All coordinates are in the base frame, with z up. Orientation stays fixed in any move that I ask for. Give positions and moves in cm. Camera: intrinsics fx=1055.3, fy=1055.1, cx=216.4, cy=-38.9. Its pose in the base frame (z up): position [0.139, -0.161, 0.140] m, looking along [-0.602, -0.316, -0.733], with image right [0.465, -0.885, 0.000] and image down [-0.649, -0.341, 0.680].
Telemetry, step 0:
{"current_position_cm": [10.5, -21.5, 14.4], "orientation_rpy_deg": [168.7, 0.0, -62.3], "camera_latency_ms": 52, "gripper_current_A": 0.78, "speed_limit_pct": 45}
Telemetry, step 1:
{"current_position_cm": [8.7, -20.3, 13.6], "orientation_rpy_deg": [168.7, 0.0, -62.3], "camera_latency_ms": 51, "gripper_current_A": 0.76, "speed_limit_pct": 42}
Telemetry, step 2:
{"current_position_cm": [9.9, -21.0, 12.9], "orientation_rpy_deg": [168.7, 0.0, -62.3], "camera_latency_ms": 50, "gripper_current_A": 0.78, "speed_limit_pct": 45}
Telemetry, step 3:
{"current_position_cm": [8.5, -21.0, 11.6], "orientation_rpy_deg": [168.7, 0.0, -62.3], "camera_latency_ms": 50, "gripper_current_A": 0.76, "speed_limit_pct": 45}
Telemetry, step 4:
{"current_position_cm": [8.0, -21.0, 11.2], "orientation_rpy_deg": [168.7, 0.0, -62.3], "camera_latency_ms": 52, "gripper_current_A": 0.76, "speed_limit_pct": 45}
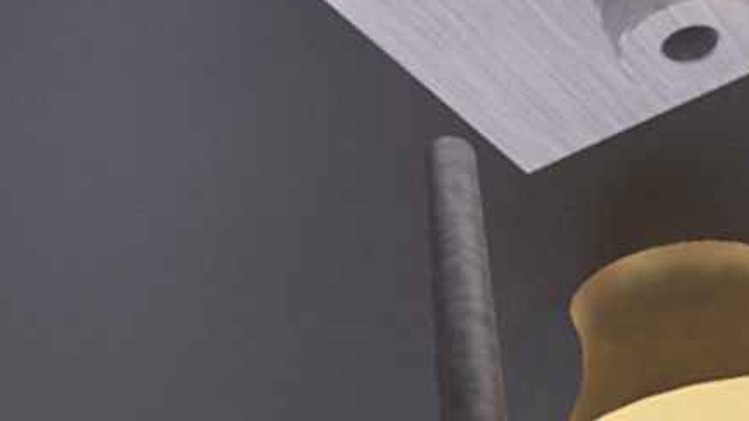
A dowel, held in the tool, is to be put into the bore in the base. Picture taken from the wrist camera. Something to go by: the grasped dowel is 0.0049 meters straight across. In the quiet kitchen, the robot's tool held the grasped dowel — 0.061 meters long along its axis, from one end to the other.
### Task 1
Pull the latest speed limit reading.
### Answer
45%
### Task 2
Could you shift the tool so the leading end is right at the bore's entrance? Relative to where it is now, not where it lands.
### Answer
[1.5, -2.1, -1.0]
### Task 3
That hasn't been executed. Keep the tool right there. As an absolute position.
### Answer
[8.0, -21.0, 11.2]
